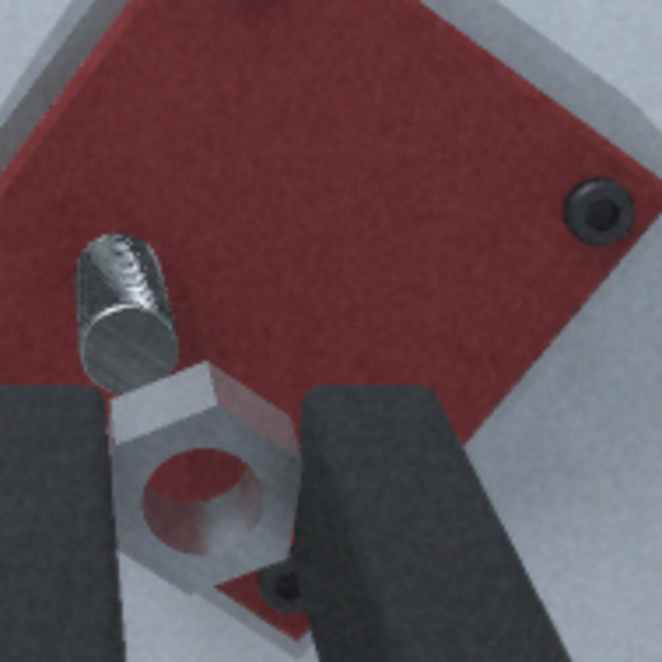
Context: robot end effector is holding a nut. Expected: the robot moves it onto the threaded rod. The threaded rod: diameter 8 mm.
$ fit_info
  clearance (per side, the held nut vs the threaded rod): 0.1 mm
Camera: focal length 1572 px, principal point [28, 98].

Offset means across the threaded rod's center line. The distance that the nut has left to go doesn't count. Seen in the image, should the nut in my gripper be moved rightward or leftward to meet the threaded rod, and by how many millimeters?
Leftward, 3.4 mm
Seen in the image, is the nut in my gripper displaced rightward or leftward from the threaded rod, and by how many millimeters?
Rightward, 3.4 mm
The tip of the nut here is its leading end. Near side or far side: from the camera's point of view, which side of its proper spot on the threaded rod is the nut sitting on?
Far side
